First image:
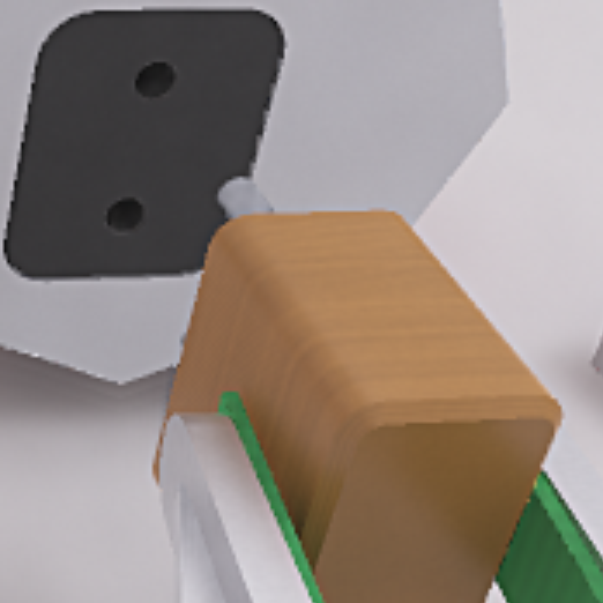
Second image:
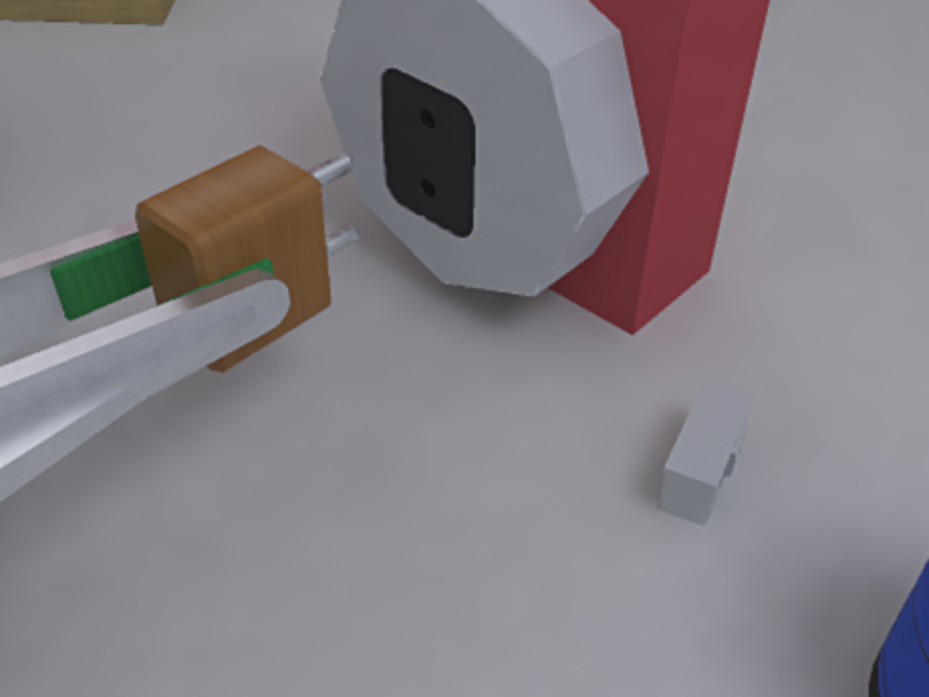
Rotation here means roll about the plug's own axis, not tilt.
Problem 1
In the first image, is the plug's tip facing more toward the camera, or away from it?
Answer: away

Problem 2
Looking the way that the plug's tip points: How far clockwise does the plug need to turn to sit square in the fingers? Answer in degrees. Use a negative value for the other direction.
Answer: -3

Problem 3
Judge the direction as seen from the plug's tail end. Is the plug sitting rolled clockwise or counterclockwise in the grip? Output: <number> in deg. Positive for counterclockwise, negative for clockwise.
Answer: -3
